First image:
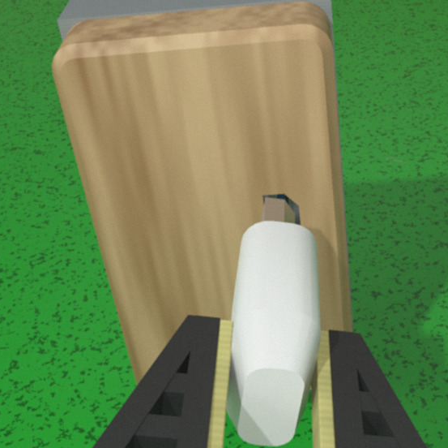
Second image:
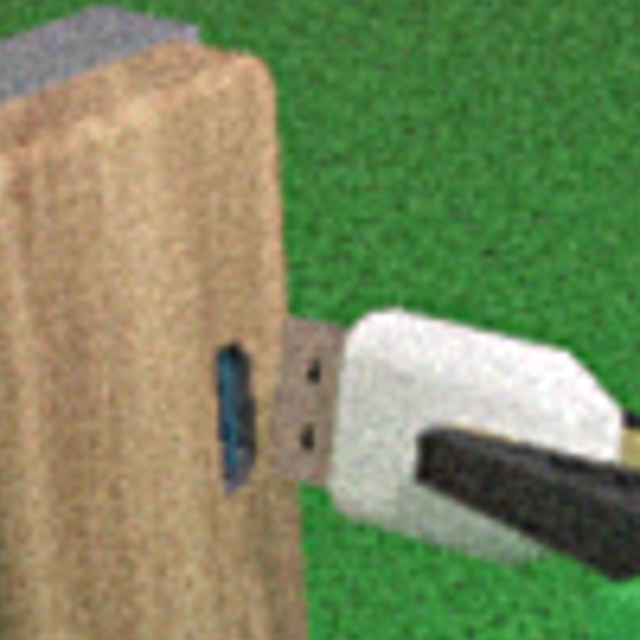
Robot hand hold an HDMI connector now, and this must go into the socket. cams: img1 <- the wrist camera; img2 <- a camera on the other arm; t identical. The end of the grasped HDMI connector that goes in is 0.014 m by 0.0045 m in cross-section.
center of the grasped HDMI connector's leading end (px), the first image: [274, 238]
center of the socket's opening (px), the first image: [284, 234]
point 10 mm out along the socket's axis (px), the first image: [284, 273]
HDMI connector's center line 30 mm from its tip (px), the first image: [270, 386]
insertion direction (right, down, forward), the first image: [-0.02, -0.56, 0.83]
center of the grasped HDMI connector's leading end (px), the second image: [290, 391]
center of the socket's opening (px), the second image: [236, 415]
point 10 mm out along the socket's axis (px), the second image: [320, 439]
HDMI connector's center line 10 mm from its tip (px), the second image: [377, 416]
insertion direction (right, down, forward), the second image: [-0.87, -0.13, 0.48]
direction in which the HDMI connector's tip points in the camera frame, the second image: [-0.87, -0.13, 0.48]
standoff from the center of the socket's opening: 7.6 mm
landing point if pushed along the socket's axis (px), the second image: [226, 373]
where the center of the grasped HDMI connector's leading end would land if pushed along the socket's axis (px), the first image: [275, 210]

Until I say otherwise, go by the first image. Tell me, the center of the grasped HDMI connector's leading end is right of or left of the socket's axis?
left

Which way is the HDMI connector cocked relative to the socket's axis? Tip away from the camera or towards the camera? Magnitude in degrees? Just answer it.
0°

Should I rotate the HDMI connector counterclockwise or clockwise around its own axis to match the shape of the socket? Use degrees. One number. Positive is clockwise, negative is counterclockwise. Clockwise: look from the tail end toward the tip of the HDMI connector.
-14

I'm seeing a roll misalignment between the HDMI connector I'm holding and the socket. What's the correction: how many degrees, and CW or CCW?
14° CCW

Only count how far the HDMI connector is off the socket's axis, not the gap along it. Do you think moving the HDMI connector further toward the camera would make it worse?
Yes

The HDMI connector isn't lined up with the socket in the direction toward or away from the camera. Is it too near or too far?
Too near

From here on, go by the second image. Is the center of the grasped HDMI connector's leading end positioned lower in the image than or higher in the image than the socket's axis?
higher
